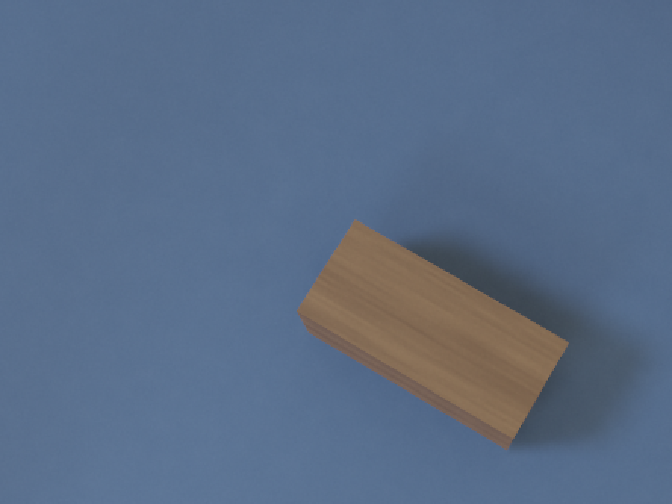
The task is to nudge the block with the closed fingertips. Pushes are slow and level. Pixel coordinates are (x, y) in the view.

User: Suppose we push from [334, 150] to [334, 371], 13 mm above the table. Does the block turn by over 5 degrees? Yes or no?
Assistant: Yes

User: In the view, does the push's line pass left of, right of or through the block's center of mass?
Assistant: Left of it

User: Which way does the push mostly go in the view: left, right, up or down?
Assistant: down
